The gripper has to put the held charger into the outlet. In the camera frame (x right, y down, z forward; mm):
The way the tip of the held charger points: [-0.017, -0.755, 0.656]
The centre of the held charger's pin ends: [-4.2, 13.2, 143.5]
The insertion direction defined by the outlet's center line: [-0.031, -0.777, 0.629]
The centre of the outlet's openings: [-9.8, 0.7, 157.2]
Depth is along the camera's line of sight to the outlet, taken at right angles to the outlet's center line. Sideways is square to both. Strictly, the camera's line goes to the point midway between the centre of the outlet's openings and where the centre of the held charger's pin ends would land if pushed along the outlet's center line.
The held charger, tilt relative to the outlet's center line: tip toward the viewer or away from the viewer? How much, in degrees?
2° away

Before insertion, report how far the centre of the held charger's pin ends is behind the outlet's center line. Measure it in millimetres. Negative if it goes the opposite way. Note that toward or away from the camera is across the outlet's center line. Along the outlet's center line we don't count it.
-3.0

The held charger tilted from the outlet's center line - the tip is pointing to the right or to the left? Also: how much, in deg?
1° right

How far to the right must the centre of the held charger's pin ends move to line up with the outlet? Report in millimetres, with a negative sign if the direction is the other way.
-5.0
